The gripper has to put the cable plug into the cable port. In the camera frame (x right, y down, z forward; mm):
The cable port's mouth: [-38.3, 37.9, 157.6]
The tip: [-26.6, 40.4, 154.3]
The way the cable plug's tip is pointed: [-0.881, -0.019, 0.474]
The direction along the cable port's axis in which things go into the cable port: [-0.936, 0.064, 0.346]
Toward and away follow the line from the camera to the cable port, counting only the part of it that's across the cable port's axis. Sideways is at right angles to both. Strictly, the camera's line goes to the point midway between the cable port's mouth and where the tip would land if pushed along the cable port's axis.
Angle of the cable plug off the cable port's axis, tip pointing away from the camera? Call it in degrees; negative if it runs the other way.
+6.7
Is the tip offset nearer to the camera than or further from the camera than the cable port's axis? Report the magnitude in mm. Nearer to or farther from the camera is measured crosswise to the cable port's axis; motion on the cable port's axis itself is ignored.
further, 1.7 mm
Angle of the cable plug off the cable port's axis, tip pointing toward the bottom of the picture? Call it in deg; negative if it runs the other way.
-6.5
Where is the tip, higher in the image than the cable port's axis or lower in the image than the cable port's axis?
lower
